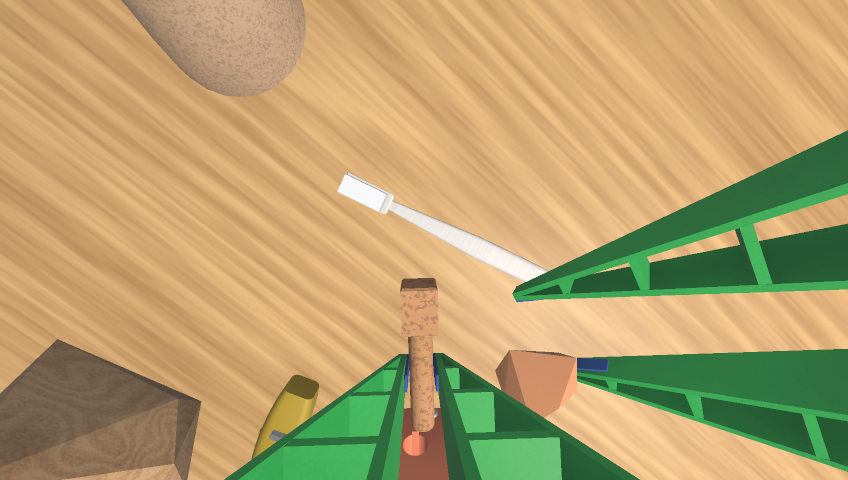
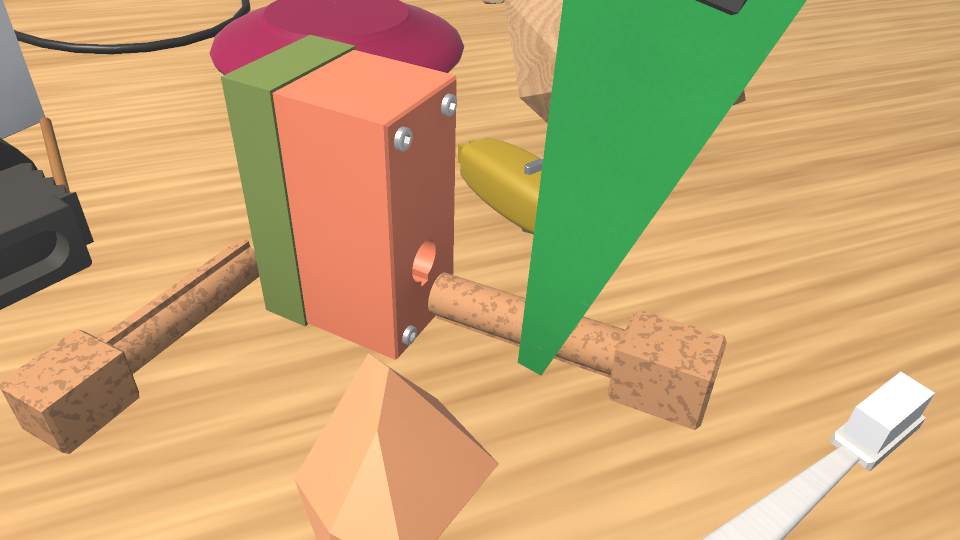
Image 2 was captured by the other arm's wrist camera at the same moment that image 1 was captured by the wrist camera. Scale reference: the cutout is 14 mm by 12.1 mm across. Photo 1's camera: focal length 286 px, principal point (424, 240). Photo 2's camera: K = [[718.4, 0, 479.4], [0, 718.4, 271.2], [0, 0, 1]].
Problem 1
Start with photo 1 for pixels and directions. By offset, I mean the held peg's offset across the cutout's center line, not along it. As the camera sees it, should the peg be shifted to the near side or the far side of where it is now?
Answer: the near side

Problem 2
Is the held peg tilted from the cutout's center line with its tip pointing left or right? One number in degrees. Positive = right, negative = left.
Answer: 2

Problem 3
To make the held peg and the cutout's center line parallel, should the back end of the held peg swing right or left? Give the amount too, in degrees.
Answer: 2° right

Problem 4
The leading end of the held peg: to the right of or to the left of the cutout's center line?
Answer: right

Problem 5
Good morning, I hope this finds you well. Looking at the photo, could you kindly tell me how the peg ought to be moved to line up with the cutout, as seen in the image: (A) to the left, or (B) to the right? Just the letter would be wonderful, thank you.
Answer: A

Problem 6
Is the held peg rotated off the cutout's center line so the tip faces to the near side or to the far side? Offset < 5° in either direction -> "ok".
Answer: ok

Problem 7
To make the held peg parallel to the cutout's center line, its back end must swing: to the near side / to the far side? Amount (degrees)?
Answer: 1° to the far side

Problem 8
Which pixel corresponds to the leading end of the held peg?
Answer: (422, 422)

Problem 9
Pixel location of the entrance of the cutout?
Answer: (415, 444)

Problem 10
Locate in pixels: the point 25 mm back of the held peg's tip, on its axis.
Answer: (421, 377)

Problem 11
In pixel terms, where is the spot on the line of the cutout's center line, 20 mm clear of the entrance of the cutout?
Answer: (415, 407)

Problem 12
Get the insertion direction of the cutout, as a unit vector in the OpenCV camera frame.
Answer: [0.00, 0.99, 0.15]

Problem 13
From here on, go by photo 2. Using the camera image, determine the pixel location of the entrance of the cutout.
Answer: (424, 260)

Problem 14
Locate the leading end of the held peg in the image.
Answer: (438, 293)

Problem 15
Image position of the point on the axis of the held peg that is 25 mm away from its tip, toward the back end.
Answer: (524, 321)

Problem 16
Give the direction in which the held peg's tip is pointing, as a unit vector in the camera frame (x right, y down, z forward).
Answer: [-0.90, -0.28, 0.34]

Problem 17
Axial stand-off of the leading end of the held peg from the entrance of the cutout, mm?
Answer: 7 mm

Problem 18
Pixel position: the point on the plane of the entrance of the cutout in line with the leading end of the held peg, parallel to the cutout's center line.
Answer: (417, 285)

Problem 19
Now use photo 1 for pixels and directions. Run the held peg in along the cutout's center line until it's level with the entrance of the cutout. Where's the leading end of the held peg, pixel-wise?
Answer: (422, 434)
